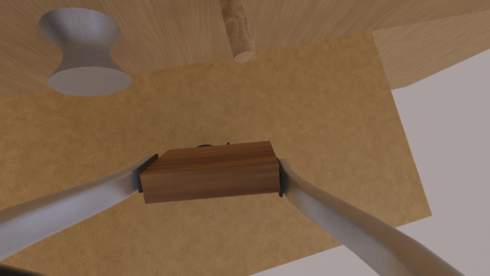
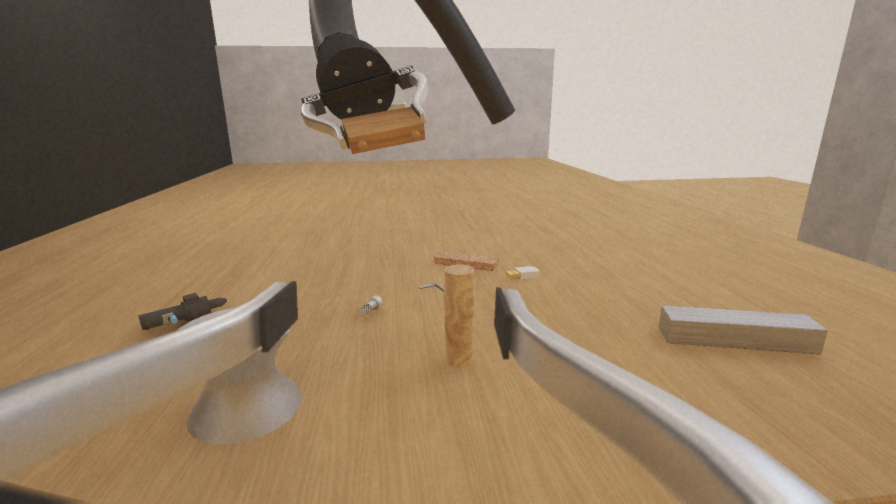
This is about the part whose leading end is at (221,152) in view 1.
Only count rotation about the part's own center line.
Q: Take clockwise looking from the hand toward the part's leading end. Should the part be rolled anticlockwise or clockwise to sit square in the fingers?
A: Clockwise

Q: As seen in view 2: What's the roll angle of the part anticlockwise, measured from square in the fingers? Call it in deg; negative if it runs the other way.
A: -7
